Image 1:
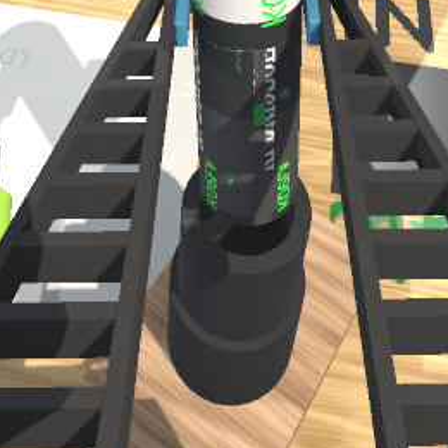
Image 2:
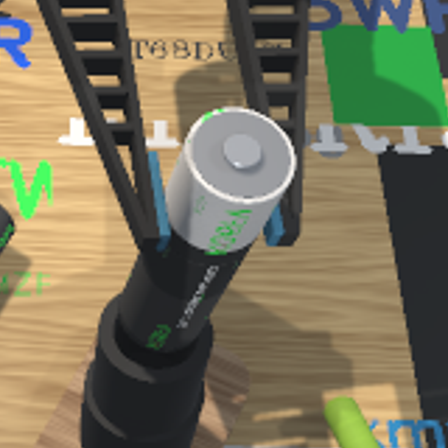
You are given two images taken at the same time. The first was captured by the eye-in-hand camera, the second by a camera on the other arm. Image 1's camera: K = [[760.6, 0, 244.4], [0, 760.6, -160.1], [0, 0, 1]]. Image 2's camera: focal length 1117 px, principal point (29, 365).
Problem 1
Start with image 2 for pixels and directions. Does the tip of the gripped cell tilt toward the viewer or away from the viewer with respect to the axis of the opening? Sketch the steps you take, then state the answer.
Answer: If it were straight, the gripped cell would be seen about 34° from end-on
It's seen about 28° from end-on
Its upper end leans 34 - 28 = 6° toward the viewer, so its tip points away from the viewer
So: Away
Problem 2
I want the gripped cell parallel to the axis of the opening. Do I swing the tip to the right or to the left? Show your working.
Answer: Tip at (160, 313)
50 mm back along its center line: (213, 208)
If it were straight, that would be at (187, 180)
The difference has a component of 30.9 px to the right
At about 4.96 px/mm, that's 30.9 / 4.96 = 6.2 mm
Its upper end leans asin(6.2 / 50) = 7° that way, so its tip points to the left
So: Right
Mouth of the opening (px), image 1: (246, 207)
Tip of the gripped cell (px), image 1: (248, 184)
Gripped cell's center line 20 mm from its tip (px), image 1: (248, 113)
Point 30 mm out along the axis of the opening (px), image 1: (258, 121)
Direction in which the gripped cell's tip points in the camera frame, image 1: [0.01, 0.91, 0.42]
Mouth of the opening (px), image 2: (155, 332)
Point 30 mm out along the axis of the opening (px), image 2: (170, 262)
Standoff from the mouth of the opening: 8.6 mm
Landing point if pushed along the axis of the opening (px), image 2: (156, 332)
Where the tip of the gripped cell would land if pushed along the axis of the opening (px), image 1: (245, 207)
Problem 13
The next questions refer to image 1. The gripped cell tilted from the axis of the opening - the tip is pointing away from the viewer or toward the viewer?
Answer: Toward
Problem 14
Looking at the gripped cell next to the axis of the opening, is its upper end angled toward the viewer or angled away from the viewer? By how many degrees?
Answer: 8° away
